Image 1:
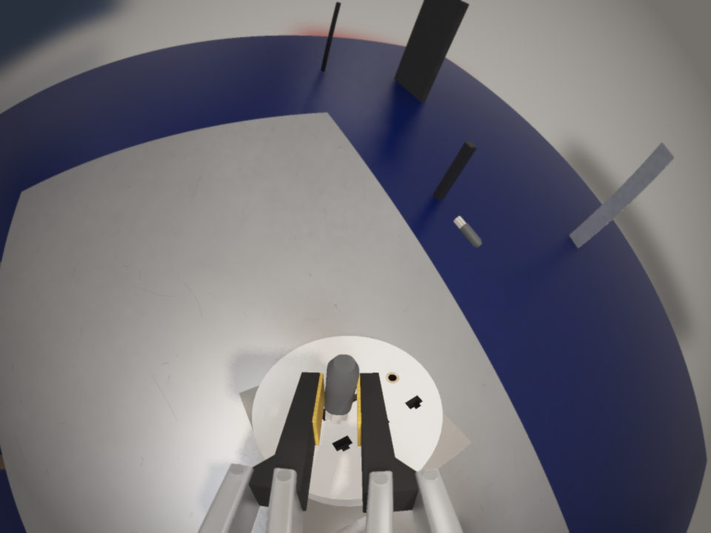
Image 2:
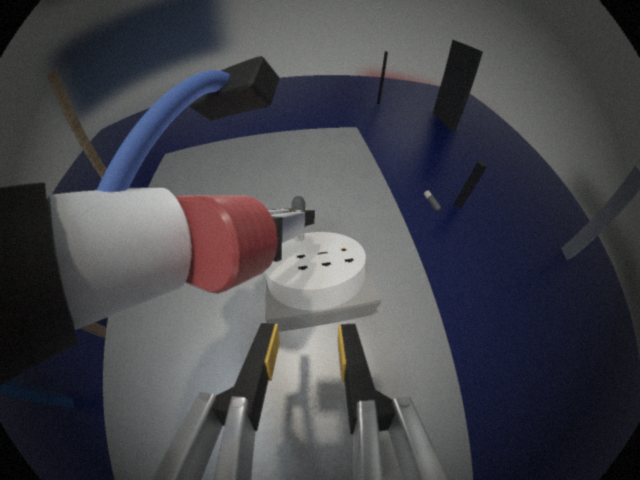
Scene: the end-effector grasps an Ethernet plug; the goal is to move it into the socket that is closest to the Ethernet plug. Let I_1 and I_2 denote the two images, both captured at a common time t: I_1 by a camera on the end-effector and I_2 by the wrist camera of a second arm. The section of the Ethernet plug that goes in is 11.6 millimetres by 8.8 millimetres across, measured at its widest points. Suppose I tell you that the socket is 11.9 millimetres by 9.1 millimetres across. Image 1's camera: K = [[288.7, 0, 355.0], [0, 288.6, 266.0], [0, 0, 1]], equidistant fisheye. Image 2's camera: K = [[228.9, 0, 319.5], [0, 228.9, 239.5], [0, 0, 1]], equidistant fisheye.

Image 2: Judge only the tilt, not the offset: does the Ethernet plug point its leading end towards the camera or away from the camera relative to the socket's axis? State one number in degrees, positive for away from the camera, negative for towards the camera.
5
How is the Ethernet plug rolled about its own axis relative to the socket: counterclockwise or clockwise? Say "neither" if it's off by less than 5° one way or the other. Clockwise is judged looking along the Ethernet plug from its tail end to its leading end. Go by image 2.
Clockwise
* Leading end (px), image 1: (335, 415)
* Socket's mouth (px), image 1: (342, 443)
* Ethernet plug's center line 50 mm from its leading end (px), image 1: (344, 365)
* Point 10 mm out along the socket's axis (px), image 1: (341, 437)
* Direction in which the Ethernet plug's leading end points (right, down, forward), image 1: [-0.12, 0.81, 0.58]
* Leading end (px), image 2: (298, 239)
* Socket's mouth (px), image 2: (302, 267)
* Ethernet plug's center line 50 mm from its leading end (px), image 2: (298, 198)
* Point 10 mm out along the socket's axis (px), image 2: (302, 260)
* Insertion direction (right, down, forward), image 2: [0.07, 0.87, 0.48]
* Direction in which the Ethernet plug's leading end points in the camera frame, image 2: [-0.04, 0.84, 0.54]
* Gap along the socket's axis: 38.0 mm
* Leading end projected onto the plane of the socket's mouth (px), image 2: (302, 266)
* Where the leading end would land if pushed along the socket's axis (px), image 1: (339, 439)
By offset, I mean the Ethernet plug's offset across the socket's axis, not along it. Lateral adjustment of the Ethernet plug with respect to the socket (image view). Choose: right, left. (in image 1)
Right
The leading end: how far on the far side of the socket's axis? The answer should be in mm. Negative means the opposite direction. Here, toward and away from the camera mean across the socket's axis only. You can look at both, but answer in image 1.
3.0
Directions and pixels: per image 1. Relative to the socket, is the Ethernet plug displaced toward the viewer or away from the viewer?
Away from the viewer
